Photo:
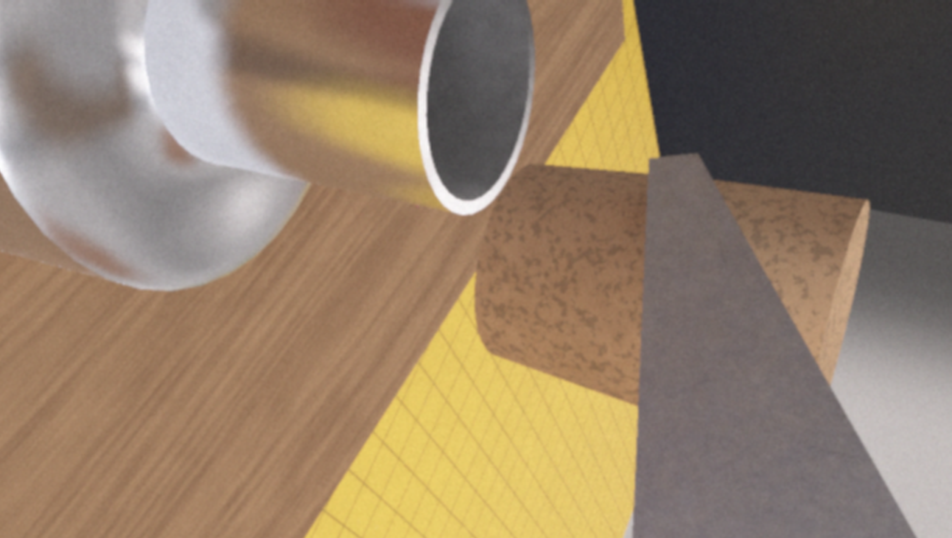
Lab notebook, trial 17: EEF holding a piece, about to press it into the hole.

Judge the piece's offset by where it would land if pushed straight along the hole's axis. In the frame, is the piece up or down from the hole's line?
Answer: It's down from the line in the frame.
